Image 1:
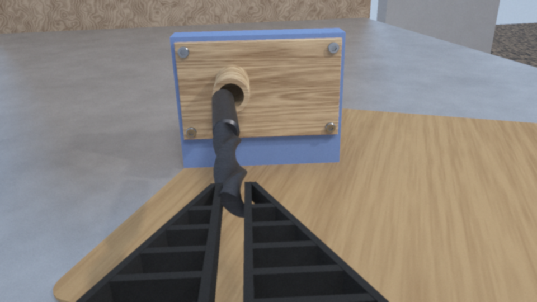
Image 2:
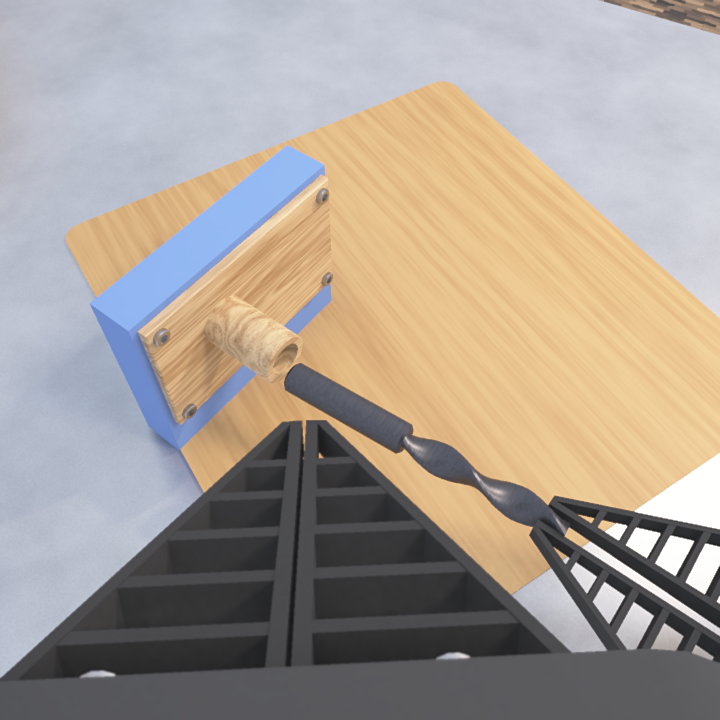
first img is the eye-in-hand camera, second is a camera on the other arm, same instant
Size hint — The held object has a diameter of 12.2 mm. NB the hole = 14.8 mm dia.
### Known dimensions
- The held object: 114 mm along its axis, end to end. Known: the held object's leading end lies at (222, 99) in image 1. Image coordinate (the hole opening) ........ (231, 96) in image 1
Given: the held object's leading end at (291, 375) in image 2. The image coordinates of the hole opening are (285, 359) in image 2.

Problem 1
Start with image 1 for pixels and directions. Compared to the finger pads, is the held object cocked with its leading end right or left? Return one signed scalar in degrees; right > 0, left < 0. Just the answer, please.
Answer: -4.5

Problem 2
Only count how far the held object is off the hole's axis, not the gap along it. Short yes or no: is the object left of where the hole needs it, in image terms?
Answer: Yes

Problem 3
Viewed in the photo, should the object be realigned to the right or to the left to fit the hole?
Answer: Right

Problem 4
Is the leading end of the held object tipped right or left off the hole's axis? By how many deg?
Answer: Left, 4.5 degrees

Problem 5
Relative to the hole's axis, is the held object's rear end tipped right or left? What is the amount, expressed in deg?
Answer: Right, 4.5 degrees
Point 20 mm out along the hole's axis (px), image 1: (229, 107)
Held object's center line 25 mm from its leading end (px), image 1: (224, 114)
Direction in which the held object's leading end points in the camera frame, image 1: [-0.13, -0.40, 0.91]
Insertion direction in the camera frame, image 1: [-0.05, -0.40, 0.92]
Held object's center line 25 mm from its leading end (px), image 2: (346, 406)
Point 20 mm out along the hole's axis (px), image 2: (325, 386)
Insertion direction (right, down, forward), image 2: [-0.79, -0.51, 0.34]
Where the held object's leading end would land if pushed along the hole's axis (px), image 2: (278, 366)
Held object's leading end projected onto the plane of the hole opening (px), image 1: (223, 96)
